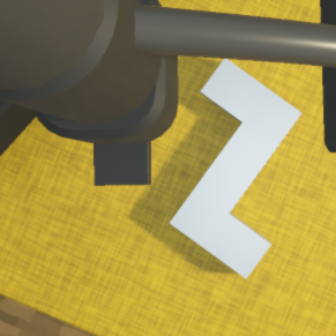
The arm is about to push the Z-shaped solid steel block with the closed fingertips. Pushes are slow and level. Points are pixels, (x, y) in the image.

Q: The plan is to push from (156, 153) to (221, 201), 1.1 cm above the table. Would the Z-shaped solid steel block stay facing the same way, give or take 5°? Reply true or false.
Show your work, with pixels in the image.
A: In the image, it goes mostly right.
The center of mass is at (236, 168).
The push's line passes below the center of mass.
Pushing right, below the center of mass, turns it counterclockwise.
Answer: false
